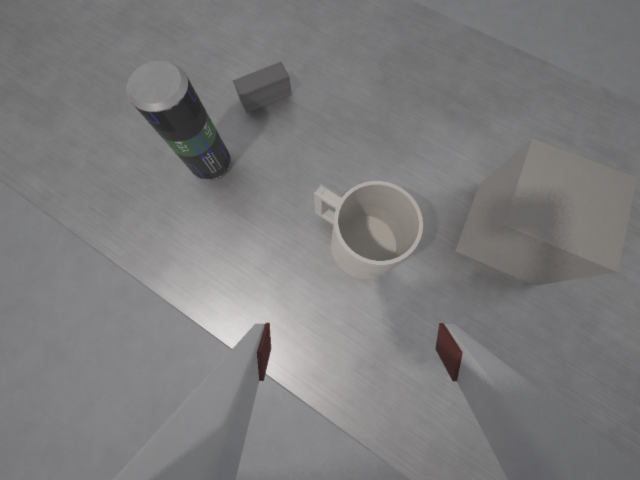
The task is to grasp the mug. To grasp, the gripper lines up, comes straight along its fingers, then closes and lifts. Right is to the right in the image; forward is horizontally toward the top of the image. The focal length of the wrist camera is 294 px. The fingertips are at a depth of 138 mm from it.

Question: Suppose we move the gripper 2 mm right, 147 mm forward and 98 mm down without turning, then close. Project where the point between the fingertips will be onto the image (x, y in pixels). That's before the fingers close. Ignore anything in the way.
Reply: (339, 163)

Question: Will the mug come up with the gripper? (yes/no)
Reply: no

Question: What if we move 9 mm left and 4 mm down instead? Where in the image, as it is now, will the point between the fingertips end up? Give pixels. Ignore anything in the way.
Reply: (333, 335)

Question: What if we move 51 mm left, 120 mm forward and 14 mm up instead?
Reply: (253, 99)

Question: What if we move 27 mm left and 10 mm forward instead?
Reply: (296, 313)

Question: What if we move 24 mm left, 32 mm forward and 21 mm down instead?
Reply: (306, 274)

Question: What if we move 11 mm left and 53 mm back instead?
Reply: (332, 467)

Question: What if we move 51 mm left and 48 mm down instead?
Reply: (264, 331)

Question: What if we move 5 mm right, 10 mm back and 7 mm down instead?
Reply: (362, 355)

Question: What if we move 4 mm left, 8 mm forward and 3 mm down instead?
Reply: (344, 317)
